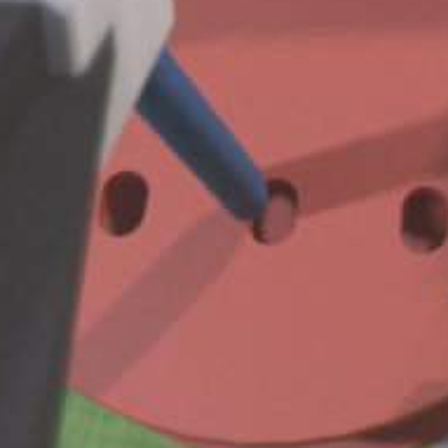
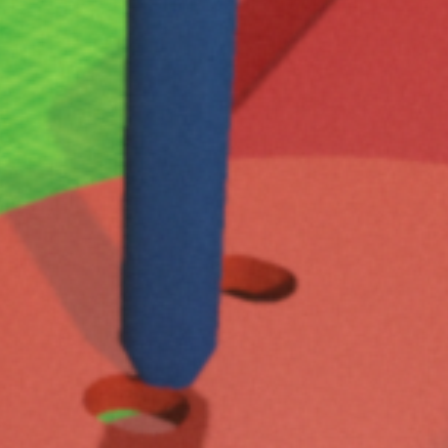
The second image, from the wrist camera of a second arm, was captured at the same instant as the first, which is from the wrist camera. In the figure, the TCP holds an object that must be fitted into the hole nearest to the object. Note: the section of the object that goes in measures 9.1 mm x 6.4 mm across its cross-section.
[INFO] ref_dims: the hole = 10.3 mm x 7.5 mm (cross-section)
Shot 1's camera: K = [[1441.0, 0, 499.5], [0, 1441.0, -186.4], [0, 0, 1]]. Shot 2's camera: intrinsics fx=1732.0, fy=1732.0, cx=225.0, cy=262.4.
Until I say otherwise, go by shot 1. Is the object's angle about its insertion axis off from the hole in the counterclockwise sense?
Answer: Yes.

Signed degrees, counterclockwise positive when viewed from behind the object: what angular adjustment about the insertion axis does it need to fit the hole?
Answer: -21

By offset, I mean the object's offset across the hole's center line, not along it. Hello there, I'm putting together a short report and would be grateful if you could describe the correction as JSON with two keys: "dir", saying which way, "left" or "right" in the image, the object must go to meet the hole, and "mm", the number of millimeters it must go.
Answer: {"dir": "right", "mm": 3}

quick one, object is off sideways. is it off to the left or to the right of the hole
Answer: to the left

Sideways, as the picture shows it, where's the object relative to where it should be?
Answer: Too far left

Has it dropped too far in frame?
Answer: No

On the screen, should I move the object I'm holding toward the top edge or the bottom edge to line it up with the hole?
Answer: bottom

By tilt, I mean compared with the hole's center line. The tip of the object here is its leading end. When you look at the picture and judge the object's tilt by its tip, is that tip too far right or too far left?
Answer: The tip is too far right.
